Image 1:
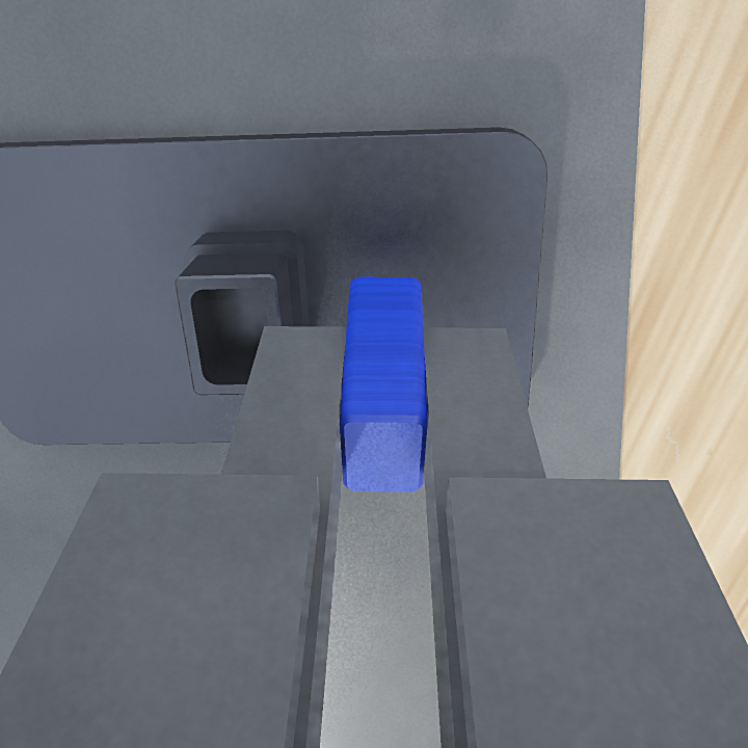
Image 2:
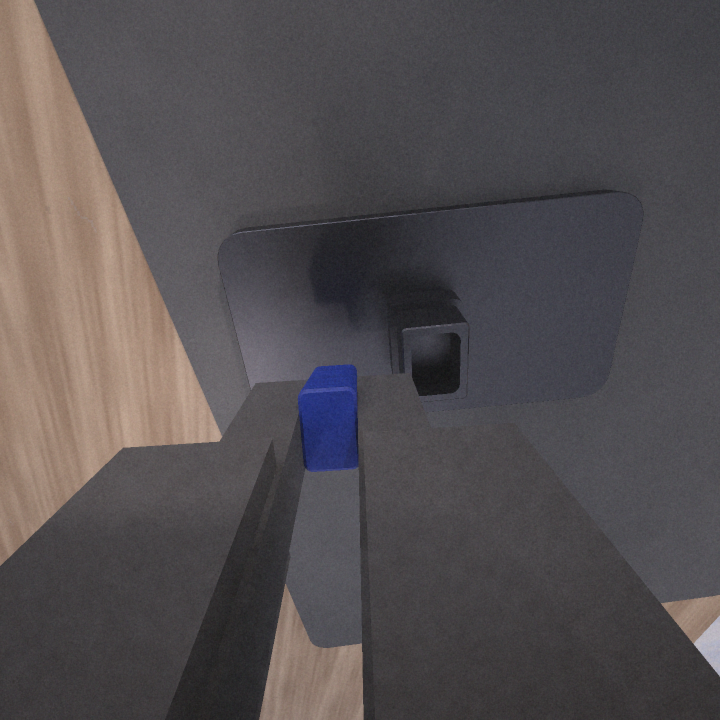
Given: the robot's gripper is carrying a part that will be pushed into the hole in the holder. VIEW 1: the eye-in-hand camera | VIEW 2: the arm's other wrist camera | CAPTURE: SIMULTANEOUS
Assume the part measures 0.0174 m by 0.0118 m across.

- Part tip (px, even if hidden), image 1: (385, 315)
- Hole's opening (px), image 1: (232, 338)
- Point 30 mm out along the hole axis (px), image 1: (187, 423)
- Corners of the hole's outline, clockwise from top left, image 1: (188, 289), (263, 287), (274, 383), (204, 385)
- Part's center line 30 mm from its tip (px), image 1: (383, 454)
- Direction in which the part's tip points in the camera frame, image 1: [0.02, -0.72, 0.70]
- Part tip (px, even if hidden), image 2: (337, 396)
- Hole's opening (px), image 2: (436, 365)
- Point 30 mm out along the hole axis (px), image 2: (463, 432)
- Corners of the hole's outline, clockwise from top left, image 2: (410, 336), (461, 331), (459, 392), (413, 397)
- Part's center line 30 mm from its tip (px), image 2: (329, 429)
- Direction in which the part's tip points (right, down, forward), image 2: [0.00, -0.15, 0.99]
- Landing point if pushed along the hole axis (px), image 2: (337, 390)
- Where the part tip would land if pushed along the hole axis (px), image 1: (385, 309)
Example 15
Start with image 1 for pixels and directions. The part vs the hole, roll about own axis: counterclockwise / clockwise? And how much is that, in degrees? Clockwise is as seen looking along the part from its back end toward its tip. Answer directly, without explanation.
Clockwise, 2 deg
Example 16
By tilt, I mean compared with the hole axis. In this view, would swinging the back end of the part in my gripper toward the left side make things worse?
No
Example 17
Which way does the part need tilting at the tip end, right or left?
Right
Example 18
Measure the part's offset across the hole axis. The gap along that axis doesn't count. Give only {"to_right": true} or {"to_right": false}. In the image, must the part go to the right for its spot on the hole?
{"to_right": false}
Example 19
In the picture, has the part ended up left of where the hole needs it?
No
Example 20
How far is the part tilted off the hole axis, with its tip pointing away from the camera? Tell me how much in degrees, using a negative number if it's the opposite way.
-18
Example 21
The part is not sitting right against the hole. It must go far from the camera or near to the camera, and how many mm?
Far from the camera, by 14.0 mm.
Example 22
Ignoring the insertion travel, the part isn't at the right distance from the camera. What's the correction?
Move it farther from the camera.
